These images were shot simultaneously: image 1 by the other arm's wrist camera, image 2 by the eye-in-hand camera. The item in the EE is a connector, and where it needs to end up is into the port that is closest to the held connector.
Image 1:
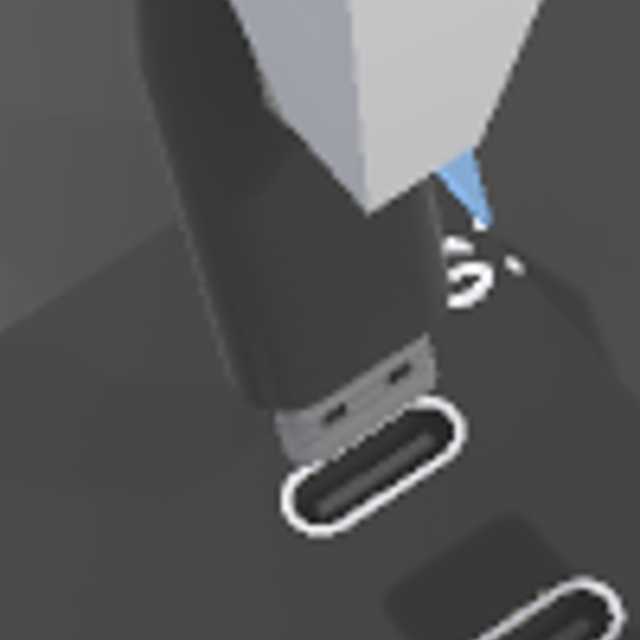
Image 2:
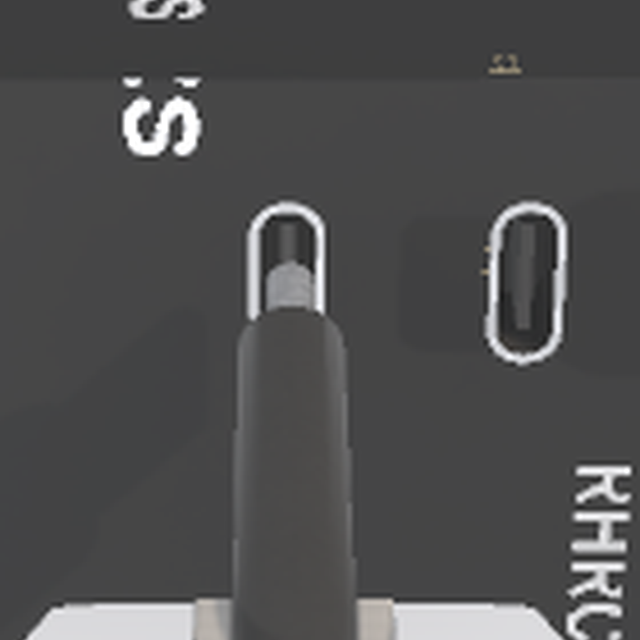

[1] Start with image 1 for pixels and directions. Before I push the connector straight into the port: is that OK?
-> Yes. It's lined up and straight, so guide it straight in.
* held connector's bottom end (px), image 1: (361, 413)
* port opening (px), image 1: (373, 465)
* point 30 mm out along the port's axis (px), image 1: (281, 100)
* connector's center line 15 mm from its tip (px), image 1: (317, 236)
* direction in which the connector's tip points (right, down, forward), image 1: [0.04, 0.44, 0.90]
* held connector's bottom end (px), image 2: (290, 329)
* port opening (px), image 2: (287, 284)
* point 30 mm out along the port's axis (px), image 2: (287, 598)
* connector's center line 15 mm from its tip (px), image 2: (292, 481)
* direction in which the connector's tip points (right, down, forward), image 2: [-0.01, -0.55, 0.84]
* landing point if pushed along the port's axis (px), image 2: (290, 284)
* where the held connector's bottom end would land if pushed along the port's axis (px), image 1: (375, 468)
